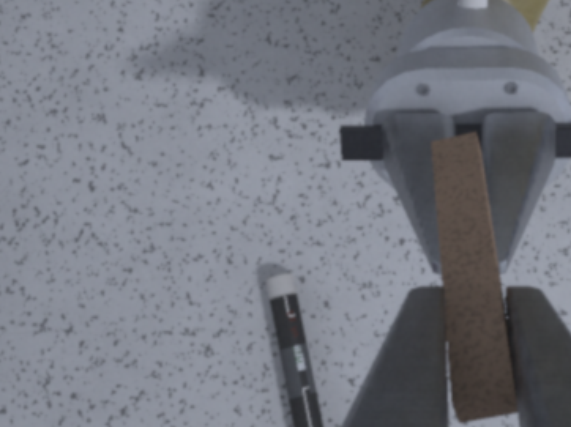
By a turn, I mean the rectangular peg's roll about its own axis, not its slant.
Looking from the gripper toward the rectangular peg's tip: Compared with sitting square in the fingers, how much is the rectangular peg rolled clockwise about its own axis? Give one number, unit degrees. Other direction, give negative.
-13.4

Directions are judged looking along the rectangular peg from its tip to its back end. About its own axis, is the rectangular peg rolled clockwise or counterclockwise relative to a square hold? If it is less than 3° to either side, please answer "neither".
clockwise

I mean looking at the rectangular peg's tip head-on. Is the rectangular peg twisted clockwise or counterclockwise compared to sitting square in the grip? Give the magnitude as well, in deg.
clockwise, 13.4°
